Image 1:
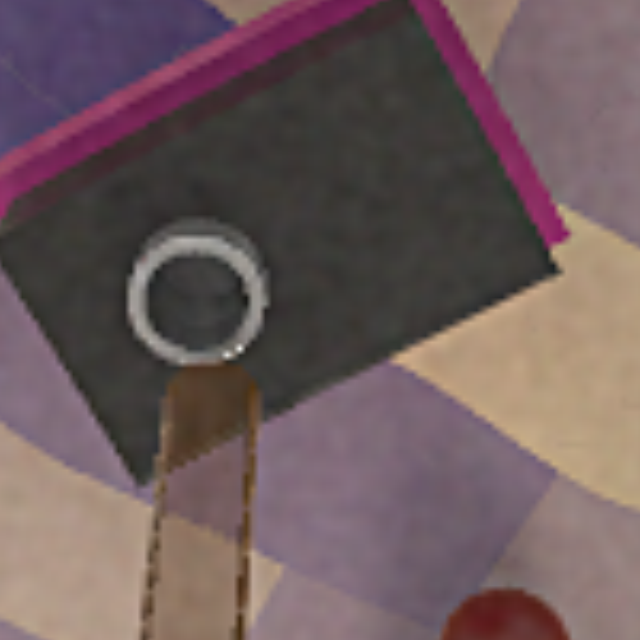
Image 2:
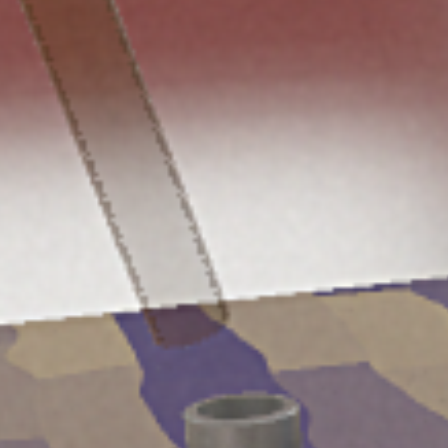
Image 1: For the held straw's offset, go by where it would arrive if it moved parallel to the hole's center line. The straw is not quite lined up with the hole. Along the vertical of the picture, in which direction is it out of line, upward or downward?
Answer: Downward
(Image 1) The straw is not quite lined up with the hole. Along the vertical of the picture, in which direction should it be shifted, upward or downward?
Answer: Upward
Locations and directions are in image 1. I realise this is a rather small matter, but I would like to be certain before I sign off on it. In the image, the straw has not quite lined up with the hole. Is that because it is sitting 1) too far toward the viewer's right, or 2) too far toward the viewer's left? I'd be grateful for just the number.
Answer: 1
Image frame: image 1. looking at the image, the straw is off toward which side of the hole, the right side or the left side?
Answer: the right side
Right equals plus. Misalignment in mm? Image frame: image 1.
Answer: 2.4 mm
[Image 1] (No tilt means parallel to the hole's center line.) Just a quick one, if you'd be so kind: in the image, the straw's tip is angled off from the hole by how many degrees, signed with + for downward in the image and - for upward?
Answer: -18°
